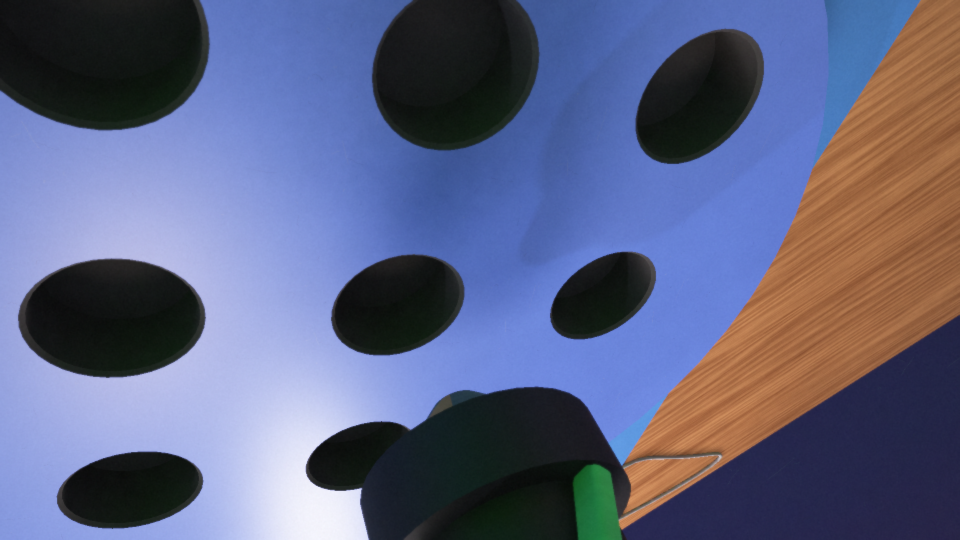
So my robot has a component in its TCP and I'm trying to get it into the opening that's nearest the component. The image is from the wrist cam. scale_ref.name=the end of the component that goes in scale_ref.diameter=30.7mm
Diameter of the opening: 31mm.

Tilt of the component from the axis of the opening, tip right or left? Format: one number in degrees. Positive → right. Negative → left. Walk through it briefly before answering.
Tip at [456, 407]
30 mm back along its center line: [502, 521]
If it were straight, that would be at [502, 521]
The difference has a component of 0.0 px left
At about 4.9 px/mm, that's 0.0 / 4.9 = 0.0 mm
Its back end leans asin(0.0 / 30) = 0° that way
So: 0
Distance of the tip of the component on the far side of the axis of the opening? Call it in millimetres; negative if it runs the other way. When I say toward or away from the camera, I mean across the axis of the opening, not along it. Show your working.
Tip at [456, 407], opening at [400, 307]
Gap along the axis ≈ 21.3 mm
Pushed straight in, it lands at [430, 343]
Its miss has a component of 44.1 px away from the camera
Scale that way ≈ 2.65 px/mm
Offset = 44.1 / 2.65 = 16.6 mm
So: 16.6
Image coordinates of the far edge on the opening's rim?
[415, 346]
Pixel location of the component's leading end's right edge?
[480, 397]
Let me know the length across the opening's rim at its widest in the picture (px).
129
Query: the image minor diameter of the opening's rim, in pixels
88
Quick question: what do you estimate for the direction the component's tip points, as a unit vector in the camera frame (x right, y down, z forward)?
[-0.34, -0.64, 0.69]
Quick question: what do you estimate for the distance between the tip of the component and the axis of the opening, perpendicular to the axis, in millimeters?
17.0
